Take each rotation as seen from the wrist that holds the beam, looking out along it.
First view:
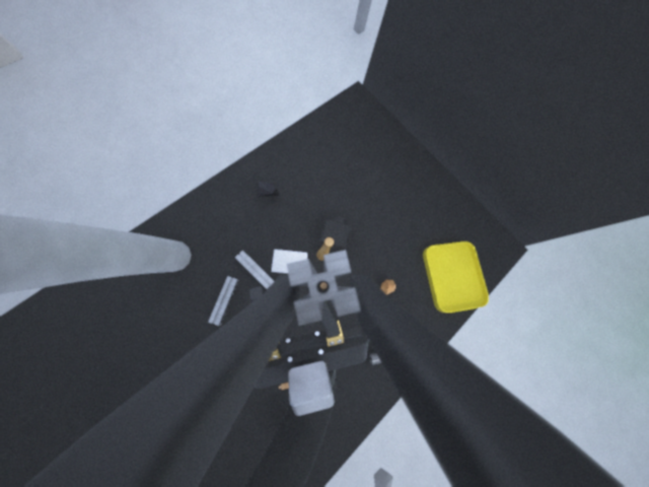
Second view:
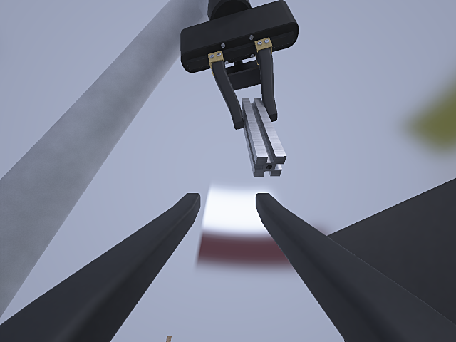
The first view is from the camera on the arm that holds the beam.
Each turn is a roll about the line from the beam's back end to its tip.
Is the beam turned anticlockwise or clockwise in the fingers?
anticlockwise

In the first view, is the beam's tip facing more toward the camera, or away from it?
away
